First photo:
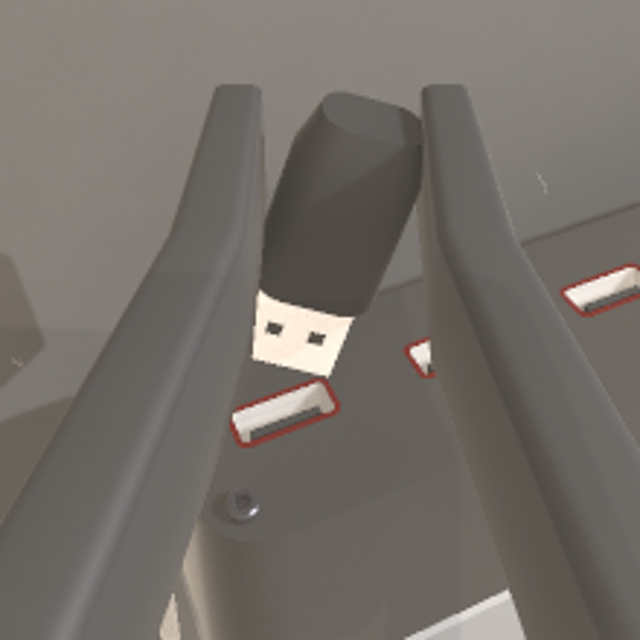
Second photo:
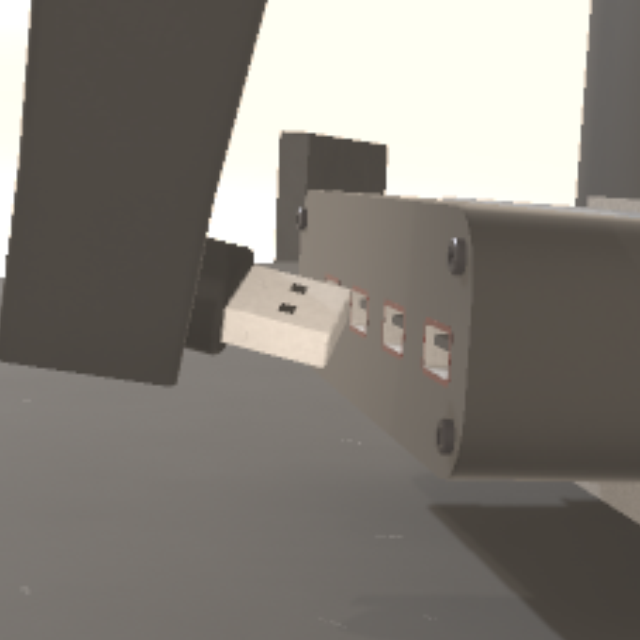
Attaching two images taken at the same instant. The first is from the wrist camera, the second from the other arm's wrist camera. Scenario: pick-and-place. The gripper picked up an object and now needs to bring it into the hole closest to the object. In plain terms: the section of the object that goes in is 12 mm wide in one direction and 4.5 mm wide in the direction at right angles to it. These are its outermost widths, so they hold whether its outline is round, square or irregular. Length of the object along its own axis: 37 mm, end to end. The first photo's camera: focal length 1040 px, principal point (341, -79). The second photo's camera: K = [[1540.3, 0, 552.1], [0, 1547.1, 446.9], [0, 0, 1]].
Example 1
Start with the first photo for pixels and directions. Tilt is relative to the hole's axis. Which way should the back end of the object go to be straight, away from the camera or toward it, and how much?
Away from the camera, 5 degrees.
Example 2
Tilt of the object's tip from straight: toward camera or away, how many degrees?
Away, 5°
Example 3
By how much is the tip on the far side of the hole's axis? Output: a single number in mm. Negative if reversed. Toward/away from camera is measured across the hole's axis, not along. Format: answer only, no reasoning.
-2.0
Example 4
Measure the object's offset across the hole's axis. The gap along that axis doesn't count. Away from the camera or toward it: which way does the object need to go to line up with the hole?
away
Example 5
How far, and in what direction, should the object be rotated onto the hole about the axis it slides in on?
24 degrees counterclockwise
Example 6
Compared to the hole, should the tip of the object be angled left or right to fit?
Right.
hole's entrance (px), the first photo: (283, 411)
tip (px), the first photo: (283, 352)
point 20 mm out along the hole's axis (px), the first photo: (273, 288)
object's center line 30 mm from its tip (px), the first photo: (356, 164)
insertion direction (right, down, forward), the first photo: [0.05, 0.93, 0.36]
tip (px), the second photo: (338, 328)
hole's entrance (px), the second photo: (436, 351)
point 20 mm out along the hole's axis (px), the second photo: (264, 343)
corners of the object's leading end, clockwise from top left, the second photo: (353, 289), (346, 322), (323, 369), (330, 334)
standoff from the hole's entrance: 11.6 mm
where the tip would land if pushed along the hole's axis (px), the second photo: (437, 333)
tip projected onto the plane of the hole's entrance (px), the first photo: (289, 423)
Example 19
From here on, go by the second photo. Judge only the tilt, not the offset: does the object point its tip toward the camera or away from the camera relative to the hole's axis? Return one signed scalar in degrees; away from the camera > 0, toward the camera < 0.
-17
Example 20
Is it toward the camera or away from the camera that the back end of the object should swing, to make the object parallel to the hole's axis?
toward
